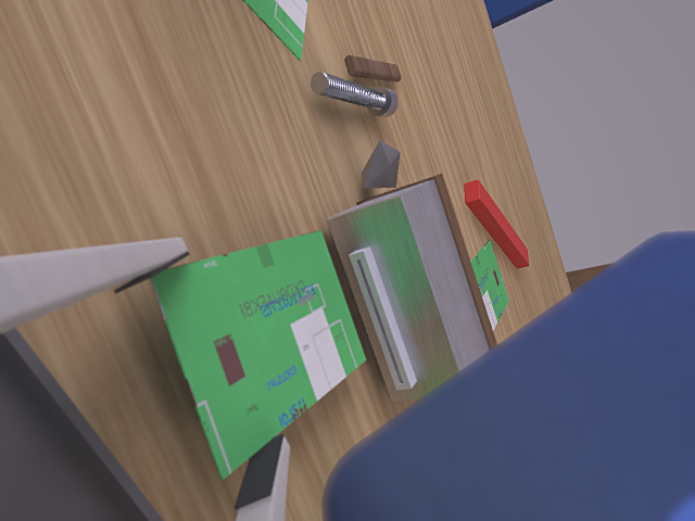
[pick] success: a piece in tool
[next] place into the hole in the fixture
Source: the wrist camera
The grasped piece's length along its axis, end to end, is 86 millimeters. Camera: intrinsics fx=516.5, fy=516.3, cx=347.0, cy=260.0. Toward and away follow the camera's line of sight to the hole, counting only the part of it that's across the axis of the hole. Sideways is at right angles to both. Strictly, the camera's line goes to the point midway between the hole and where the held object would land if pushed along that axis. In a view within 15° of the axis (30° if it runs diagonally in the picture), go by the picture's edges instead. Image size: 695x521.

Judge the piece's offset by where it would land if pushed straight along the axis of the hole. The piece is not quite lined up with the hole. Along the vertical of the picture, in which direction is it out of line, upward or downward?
Upward
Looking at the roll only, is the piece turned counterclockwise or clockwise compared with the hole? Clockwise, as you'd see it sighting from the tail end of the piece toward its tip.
Counterclockwise
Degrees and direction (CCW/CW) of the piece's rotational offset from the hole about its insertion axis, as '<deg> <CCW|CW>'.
3 CCW
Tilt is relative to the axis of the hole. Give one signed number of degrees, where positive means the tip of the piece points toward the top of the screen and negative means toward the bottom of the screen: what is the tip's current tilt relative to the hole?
-4
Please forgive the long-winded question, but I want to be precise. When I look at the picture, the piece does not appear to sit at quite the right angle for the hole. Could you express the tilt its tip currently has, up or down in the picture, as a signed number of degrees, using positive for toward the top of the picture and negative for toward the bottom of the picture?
-4°
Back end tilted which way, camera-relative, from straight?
Toward the camera.
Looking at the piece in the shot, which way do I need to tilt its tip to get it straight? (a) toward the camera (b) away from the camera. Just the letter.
a
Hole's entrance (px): x=380, y=322
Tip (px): x=343, y=295
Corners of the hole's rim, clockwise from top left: x=357, y=262, x=360, y=261, x=402, y=381, x=399, y=381
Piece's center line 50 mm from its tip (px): x=269, y=333
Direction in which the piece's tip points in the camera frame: [0.44, -0.17, 0.88]
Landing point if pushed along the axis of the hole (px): x=353, y=287
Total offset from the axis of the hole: 17.8 mm
